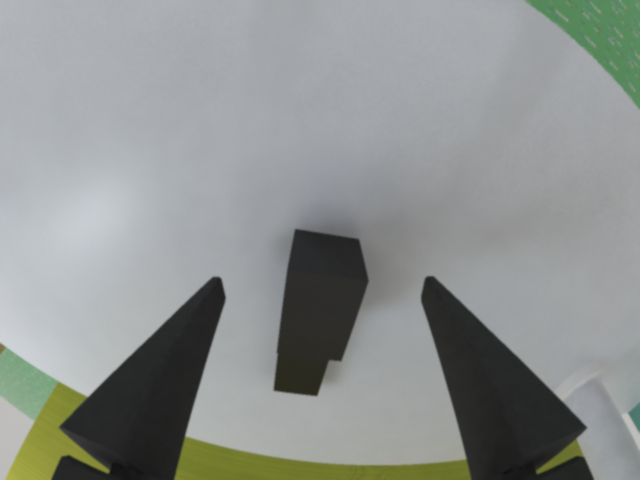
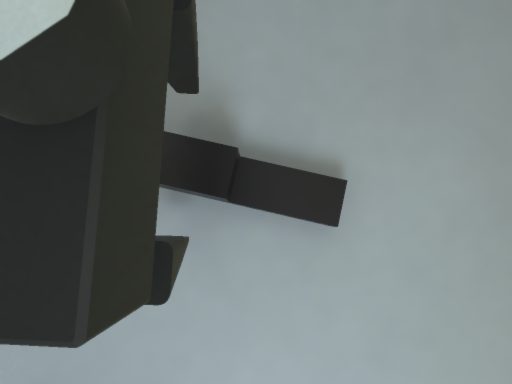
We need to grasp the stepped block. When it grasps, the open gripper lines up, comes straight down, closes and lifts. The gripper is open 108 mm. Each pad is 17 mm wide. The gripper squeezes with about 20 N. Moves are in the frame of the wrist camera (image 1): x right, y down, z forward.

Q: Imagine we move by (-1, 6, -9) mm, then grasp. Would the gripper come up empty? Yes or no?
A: No

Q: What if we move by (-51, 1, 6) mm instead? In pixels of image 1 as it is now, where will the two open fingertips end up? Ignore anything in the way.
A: (151, 283) and (328, 289)
